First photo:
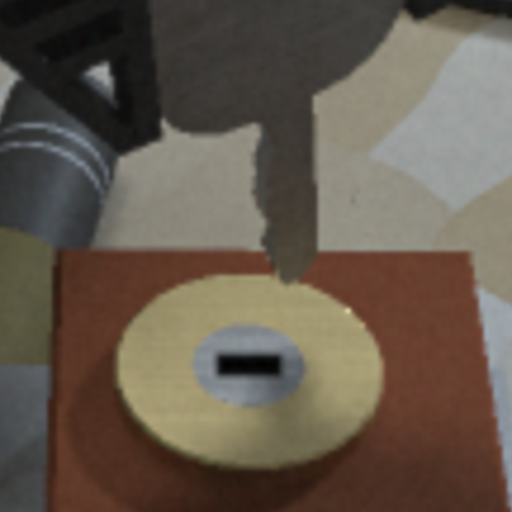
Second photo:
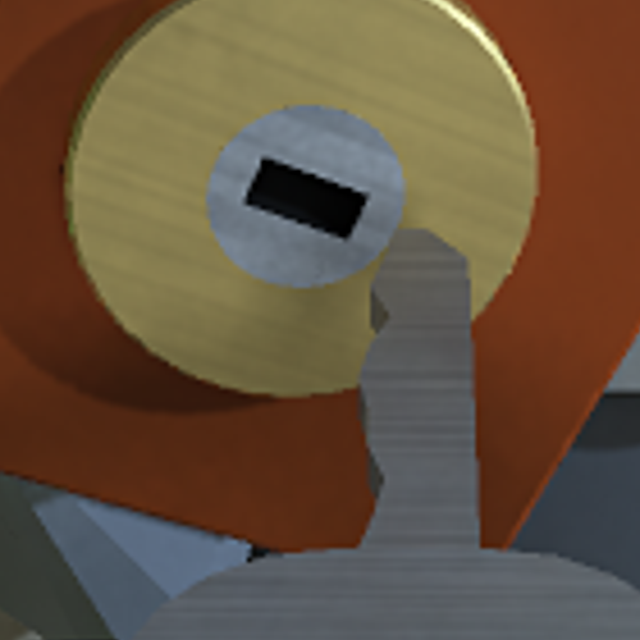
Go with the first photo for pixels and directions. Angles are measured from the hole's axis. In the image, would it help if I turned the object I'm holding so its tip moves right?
No

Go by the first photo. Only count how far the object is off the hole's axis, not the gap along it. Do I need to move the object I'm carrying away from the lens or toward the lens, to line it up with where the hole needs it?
I need to move it toward the lens.

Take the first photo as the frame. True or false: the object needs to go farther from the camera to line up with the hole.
False

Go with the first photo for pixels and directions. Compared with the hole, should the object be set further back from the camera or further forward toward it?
Further forward

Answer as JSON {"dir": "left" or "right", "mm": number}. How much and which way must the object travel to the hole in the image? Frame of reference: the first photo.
{"dir": "left", "mm": 3}

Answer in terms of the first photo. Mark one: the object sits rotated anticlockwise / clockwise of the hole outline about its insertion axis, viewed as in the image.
anticlockwise

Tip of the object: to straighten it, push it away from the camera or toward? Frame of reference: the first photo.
Toward

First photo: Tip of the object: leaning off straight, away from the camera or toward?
Away

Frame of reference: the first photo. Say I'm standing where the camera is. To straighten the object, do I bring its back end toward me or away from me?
Away
